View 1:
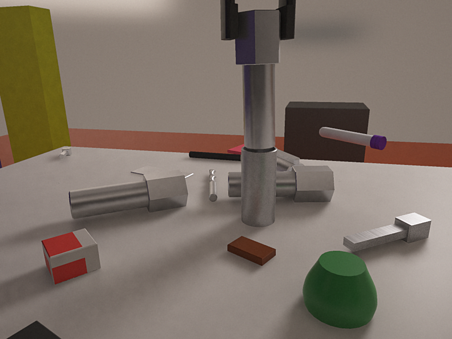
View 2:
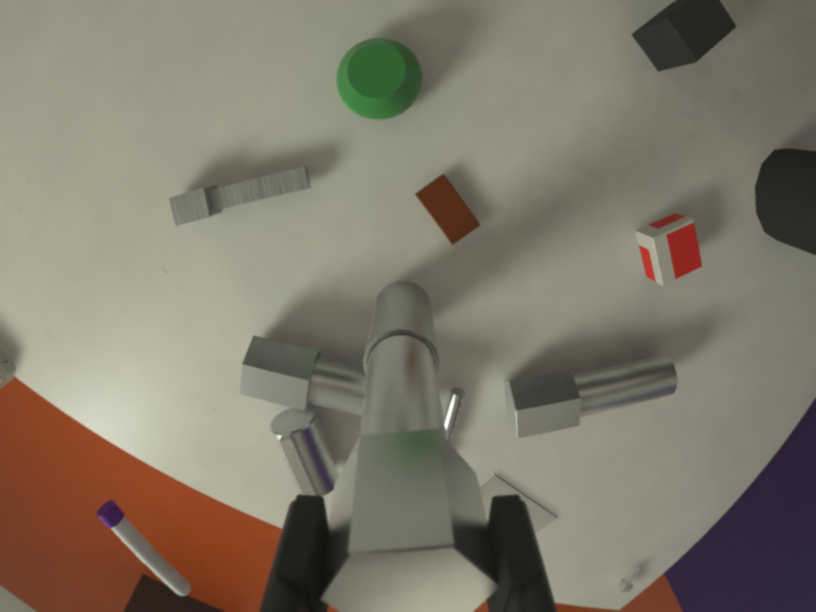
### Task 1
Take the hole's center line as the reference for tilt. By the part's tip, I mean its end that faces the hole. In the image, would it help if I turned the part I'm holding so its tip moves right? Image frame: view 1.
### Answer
No
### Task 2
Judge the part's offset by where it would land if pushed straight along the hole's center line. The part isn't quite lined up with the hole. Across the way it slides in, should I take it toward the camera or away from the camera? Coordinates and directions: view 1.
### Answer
away
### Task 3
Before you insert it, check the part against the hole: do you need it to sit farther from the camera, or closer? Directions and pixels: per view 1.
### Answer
Farther
